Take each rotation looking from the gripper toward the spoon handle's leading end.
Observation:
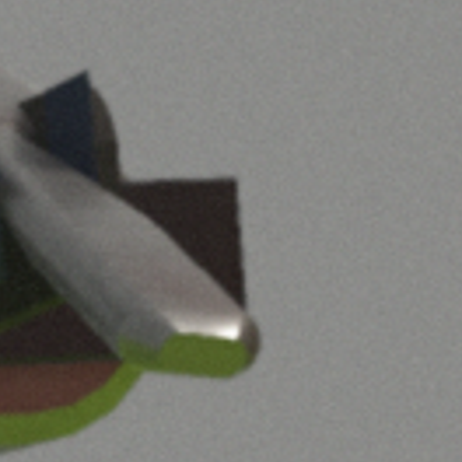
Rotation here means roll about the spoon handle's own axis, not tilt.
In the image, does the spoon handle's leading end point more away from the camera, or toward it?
toward
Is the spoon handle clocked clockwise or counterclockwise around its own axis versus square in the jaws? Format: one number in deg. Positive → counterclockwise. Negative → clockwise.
8
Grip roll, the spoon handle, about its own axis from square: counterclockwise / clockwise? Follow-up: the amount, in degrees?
8° counterclockwise
